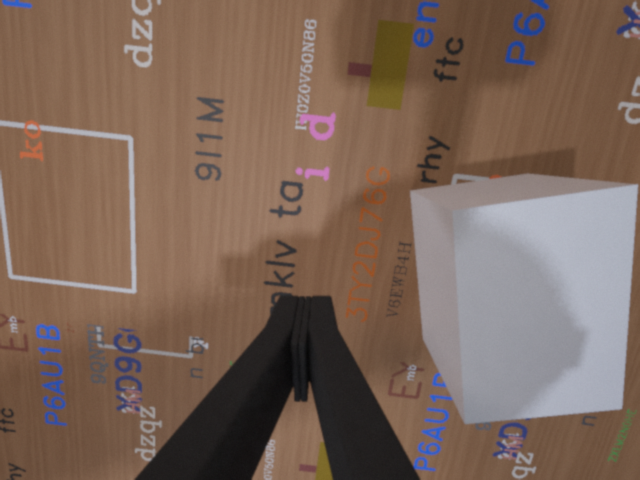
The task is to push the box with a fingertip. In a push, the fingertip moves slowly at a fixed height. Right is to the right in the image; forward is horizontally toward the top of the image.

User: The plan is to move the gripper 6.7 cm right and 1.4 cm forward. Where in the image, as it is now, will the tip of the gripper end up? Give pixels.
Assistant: (501, 288)

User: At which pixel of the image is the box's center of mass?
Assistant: (500, 283)

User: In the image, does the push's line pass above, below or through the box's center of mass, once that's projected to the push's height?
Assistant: Above it

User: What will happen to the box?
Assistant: It slides, and turns clockwise by about 5° (seen from above).
